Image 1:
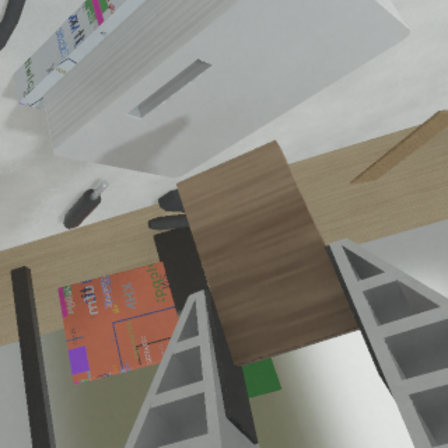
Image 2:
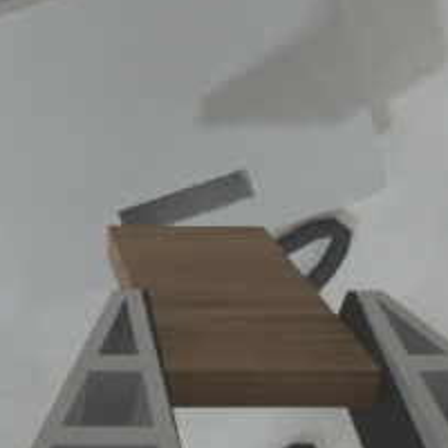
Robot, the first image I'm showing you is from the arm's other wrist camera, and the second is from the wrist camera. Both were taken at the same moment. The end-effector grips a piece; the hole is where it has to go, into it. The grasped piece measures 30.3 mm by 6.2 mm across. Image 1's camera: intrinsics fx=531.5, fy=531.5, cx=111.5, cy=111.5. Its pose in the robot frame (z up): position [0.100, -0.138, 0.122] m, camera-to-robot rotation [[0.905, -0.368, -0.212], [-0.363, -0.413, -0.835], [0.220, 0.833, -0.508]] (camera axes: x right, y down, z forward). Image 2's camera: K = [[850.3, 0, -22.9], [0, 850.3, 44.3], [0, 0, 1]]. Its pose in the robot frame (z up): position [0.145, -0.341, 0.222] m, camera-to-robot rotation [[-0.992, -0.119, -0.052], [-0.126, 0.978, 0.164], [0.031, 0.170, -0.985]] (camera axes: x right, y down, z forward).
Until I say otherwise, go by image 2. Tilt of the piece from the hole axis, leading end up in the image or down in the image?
Up
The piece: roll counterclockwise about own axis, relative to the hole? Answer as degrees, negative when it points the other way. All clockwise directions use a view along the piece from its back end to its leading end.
-19
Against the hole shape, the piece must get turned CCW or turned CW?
CCW
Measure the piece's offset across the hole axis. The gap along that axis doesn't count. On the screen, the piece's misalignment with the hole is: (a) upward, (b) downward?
(a) upward
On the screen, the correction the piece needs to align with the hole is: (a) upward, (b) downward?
(b) downward
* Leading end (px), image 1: (227, 165)
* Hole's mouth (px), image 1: (167, 91)
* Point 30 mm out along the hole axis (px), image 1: (197, 178)
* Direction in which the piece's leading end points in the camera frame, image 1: [-0.22, -0.81, 0.54]
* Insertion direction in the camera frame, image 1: [-0.22, -0.83, 0.51]
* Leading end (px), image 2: (184, 240)
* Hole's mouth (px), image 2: (187, 203)
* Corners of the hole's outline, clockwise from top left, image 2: (118, 211), (248, 168), (256, 195), (127, 239)
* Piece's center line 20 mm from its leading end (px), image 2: (213, 289)
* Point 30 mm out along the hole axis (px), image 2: (229, 258)
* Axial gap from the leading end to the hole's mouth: 29 mm
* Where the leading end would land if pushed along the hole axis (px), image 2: (150, 190)
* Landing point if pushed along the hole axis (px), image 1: (196, 83)
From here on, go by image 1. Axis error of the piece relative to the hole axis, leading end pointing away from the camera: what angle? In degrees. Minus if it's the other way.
2
